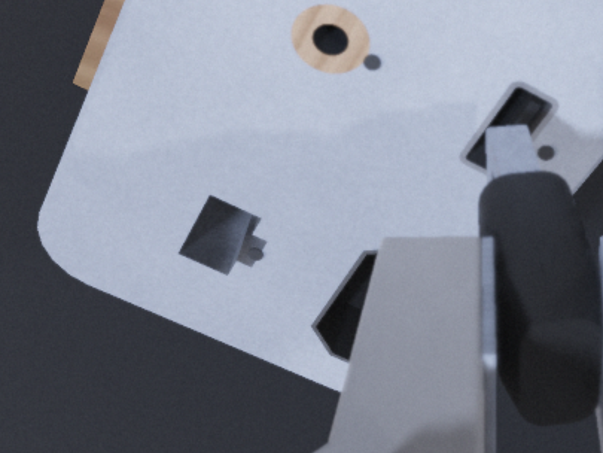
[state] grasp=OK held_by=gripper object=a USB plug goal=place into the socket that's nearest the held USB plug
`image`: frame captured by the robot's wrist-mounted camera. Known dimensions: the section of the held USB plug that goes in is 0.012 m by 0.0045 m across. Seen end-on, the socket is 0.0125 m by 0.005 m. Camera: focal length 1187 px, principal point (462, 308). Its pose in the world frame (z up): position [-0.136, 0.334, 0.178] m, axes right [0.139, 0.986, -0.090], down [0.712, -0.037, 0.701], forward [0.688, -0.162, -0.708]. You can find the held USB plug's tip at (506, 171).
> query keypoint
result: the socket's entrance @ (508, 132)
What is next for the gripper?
Tilt the USB plug's back end 11.6° to the left and 5.8° away from the viewer, pivoting on its tip. Turn it 30.5° clockwise, as seen from its back end. Shift the USB plug 1.6 mm away from the viewer. Then slide it straight in.
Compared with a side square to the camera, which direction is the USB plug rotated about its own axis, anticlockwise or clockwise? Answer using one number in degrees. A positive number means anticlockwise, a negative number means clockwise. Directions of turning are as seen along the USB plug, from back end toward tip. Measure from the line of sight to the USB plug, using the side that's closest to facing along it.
-12.7
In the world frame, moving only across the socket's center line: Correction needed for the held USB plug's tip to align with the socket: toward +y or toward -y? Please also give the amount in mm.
-y, 0.6 mm
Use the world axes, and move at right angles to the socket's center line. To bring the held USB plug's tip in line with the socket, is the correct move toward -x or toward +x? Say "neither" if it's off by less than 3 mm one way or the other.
neither
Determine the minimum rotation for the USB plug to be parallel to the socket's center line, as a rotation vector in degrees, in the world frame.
[12, 3, 0]
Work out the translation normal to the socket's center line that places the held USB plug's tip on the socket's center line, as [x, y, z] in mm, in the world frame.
[1.5, -0.6, 0.0]
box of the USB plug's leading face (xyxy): [485, 123, 527, 217]
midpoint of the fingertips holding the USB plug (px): (544, 310)
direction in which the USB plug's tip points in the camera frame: [-0.12, -0.63, 0.76]
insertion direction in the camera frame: [0.09, -0.70, 0.71]
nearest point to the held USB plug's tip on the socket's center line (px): (502, 182)
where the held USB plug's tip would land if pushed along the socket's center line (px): (511, 121)
